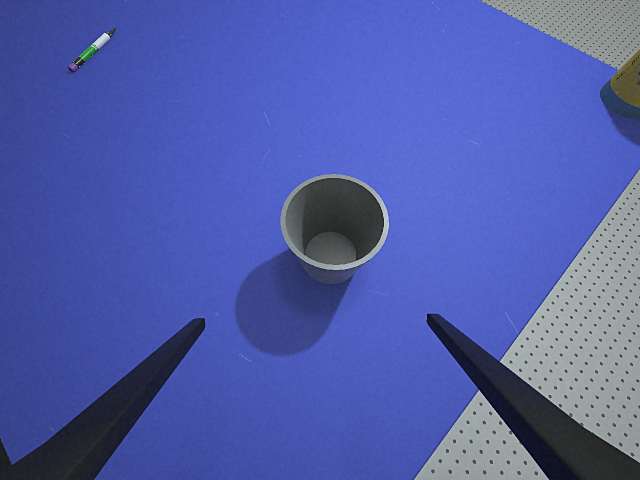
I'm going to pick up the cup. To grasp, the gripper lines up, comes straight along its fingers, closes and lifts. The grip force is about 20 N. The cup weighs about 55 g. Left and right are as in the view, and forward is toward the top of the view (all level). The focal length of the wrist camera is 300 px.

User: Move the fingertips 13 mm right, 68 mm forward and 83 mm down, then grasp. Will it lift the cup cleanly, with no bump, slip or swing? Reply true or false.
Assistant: true

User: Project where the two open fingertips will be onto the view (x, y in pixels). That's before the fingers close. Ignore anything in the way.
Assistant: [273, 248] and [394, 246]

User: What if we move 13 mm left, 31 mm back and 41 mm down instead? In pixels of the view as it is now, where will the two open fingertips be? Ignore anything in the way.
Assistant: [198, 401] and [383, 396]

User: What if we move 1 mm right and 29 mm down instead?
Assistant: [226, 332] and [408, 328]

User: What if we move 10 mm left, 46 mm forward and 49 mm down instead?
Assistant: [227, 259] and [373, 256]

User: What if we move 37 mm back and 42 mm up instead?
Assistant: [118, 458] and [508, 447]
